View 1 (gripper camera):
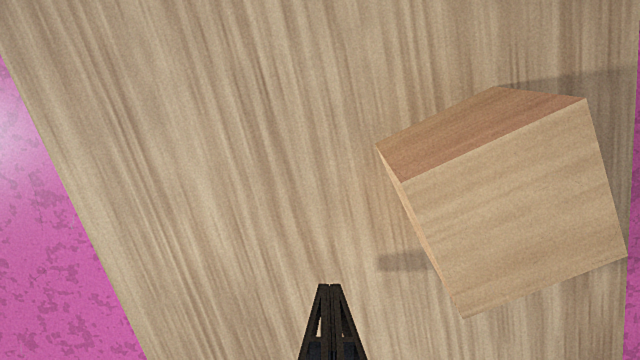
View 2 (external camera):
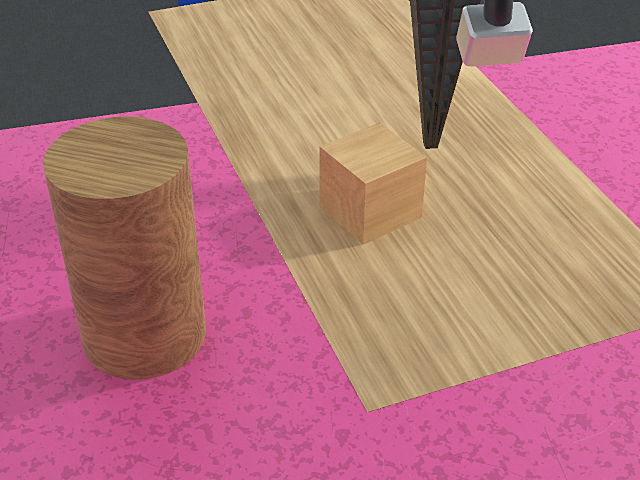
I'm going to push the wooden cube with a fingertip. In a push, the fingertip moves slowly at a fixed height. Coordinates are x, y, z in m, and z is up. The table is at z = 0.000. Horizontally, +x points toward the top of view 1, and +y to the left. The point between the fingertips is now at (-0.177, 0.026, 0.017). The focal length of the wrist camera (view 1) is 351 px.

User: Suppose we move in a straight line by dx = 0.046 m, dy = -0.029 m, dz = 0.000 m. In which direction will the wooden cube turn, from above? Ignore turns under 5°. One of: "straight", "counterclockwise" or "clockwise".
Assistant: clockwise

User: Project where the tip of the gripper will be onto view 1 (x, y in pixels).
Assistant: (419, 171)

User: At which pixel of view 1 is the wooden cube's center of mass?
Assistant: (479, 190)

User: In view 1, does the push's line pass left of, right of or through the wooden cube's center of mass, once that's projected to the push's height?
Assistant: Left of it

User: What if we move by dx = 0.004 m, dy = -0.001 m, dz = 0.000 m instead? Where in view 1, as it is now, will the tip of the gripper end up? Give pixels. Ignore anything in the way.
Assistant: (332, 283)

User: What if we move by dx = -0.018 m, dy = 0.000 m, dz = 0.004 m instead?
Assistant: (329, 338)
